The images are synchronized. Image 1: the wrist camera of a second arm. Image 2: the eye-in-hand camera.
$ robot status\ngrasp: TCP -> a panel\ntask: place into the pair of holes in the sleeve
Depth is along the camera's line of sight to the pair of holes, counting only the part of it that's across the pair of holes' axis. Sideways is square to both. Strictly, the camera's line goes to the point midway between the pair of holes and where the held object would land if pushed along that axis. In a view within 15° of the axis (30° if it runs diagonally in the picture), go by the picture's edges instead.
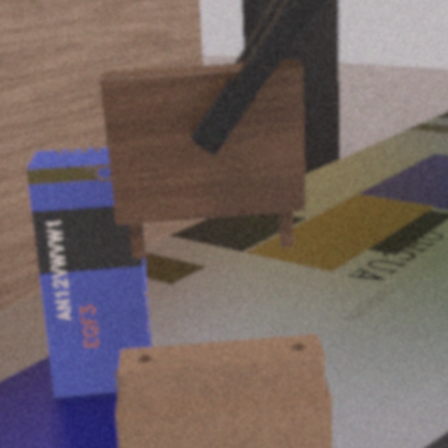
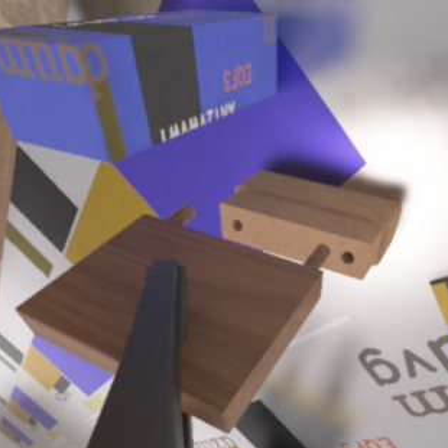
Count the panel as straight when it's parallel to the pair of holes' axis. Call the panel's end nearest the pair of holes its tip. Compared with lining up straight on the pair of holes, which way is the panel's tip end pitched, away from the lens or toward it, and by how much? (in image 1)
Away from the lens, 6°

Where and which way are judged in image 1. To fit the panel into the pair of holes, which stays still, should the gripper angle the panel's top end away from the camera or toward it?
Angle the top end 6 degrees away from the camera.

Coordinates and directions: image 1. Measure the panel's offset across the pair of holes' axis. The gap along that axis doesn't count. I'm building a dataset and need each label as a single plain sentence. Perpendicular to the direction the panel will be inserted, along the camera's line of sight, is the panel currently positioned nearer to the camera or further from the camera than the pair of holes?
It is positioned further from the camera.

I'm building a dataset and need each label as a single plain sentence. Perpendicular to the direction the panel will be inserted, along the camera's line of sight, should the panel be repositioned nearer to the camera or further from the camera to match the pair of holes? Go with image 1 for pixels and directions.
It should be repositioned nearer to the camera.

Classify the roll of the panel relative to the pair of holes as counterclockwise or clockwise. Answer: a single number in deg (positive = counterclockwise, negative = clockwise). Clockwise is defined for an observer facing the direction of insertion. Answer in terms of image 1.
0

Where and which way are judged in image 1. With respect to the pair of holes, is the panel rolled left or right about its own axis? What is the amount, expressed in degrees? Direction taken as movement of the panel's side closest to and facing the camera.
0 deg
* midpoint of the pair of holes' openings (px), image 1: [221, 352]
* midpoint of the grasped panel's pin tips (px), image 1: [213, 251]
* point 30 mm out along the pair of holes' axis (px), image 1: [216, 260]
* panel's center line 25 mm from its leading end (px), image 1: [208, 177]
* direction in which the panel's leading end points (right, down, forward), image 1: [0.04, 0.92, 0.39]
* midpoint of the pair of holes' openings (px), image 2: [289, 240]
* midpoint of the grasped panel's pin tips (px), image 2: [253, 228]
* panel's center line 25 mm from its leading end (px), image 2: [204, 276]
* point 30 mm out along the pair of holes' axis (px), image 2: [248, 281]
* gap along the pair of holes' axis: 26.4 mm
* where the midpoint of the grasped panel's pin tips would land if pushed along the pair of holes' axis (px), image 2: [291, 195]
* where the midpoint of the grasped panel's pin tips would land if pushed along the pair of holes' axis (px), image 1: [217, 327]

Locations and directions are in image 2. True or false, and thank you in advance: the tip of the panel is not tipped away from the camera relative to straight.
True

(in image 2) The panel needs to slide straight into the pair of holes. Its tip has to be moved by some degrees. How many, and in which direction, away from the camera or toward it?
5 degrees, away from the camera.
